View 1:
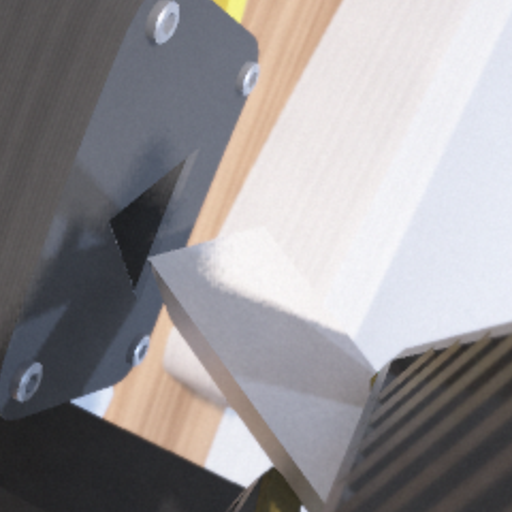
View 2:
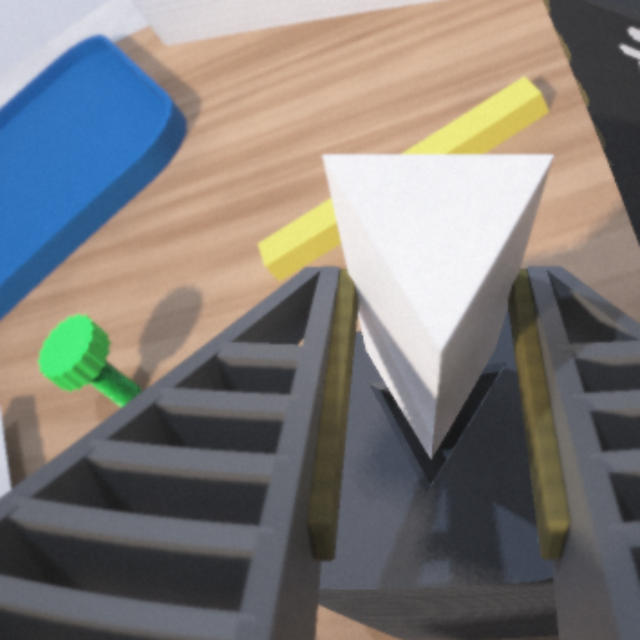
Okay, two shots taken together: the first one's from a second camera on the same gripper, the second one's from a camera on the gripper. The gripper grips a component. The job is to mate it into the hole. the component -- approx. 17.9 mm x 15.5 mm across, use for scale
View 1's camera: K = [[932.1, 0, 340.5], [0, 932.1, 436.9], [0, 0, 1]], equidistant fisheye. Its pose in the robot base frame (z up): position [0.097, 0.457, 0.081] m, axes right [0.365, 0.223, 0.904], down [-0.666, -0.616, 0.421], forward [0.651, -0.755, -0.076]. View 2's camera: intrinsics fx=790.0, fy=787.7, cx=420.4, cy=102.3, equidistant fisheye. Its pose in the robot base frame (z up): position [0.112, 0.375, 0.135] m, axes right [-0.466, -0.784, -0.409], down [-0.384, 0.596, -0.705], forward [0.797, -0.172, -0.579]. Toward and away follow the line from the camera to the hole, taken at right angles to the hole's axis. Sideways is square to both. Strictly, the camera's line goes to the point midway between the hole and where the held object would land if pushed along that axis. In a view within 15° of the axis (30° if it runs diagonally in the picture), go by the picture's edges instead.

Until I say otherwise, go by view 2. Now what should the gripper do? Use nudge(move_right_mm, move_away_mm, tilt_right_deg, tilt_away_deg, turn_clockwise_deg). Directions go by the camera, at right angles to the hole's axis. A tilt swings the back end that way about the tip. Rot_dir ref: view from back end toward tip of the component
nudge(-2.2, 2.0, -9, 28, 1)
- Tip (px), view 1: [194, 268]
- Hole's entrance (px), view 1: [150, 224]
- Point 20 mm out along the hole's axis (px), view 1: [293, 285]
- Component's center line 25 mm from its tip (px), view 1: [310, 425]
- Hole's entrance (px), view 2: [433, 411]
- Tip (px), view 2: [430, 386]
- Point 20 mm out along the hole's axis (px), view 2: [370, 344]
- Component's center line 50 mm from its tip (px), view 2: [438, 241]
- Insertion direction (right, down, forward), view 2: [0.41, 0.71, 0.58]
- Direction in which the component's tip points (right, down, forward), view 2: [0.00, 0.56, 0.83]
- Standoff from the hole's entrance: 8 mm
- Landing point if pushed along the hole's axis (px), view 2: [452, 409]
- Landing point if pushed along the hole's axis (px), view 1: [142, 246]

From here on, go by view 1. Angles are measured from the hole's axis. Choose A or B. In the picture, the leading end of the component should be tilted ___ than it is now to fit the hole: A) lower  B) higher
A

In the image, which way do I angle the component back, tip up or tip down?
Tip down
